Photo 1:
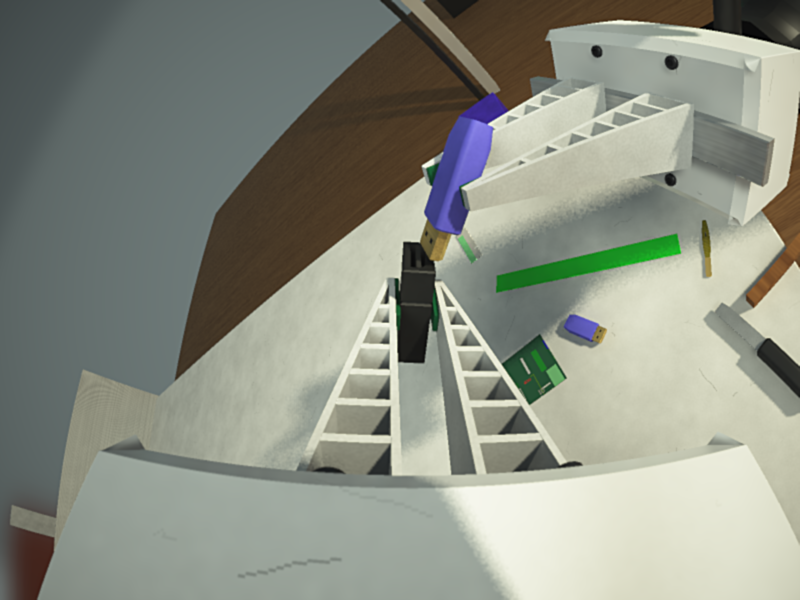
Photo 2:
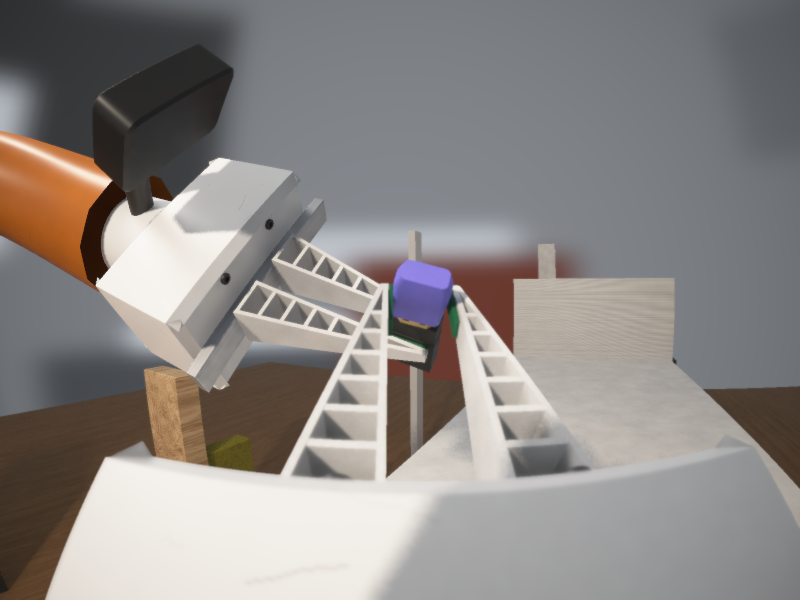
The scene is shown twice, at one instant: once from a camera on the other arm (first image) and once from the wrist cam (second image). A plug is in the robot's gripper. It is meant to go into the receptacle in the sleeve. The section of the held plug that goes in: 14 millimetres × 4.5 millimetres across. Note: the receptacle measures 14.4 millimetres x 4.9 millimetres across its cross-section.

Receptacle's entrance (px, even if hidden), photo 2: (417, 314)
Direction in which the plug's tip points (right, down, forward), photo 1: [-0.28, 0.86, 0.43]
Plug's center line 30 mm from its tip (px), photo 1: (464, 154)
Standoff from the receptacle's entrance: 1 mm
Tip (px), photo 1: (431, 252)
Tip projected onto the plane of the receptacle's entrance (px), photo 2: (414, 322)
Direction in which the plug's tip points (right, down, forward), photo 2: [-0.04, 0.37, 0.93]
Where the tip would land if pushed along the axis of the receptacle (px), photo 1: (431, 255)

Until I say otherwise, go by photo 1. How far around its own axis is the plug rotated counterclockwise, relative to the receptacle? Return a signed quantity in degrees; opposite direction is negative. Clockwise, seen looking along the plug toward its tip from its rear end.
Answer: 9

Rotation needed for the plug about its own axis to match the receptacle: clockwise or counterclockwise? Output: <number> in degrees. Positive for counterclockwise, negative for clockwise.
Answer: -9

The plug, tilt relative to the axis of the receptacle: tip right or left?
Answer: Left

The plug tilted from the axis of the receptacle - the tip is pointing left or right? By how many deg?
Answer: Left, 12°
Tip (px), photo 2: (414, 320)
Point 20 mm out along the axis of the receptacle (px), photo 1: (424, 190)
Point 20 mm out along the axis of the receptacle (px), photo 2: (420, 280)

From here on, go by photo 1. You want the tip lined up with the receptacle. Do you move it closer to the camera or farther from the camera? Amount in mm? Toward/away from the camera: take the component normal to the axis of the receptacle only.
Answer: Closer, 1 mm

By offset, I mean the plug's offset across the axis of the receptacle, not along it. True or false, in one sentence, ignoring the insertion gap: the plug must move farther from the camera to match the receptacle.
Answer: False, it must not move farther from the camera.
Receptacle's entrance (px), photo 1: (418, 255)

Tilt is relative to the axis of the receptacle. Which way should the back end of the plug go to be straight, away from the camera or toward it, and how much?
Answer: Toward the camera, 9 degrees.

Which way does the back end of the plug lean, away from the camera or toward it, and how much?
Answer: Away from the camera, 9 degrees.

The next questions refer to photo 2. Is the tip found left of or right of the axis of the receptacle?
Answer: Left

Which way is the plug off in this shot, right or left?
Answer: It's off to the left.
